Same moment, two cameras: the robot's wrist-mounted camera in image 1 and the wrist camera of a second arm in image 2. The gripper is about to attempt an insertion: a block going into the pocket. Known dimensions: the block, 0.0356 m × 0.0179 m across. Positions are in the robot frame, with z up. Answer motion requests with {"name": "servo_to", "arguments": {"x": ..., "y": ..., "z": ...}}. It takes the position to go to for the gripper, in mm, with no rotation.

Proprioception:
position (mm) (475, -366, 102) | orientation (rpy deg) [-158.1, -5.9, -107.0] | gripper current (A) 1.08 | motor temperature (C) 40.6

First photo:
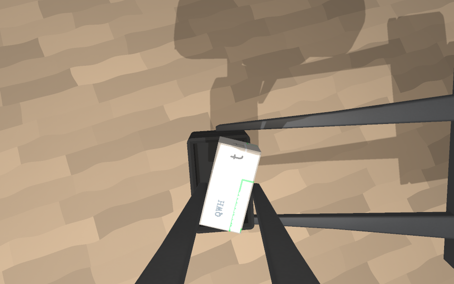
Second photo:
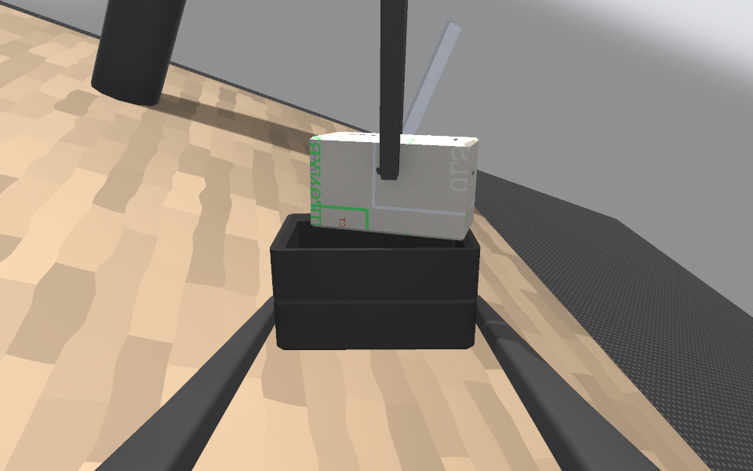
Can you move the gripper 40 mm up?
{"name": "servo_to", "arguments": {"x": 475, "y": -366, "z": 142}}
